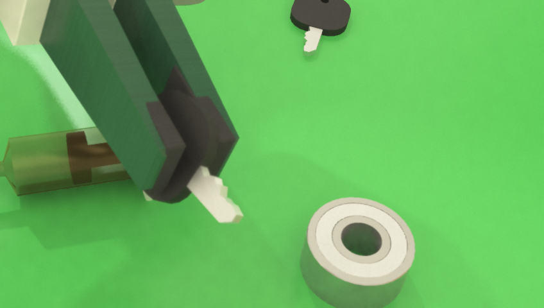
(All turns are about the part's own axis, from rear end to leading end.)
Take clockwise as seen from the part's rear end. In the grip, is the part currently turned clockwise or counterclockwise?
Counterclockwise
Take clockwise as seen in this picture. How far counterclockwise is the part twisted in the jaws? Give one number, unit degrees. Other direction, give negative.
-24
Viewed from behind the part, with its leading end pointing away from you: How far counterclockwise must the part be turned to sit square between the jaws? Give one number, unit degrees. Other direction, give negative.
-24
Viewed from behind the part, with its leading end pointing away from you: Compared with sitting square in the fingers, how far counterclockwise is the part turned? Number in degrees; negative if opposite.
24
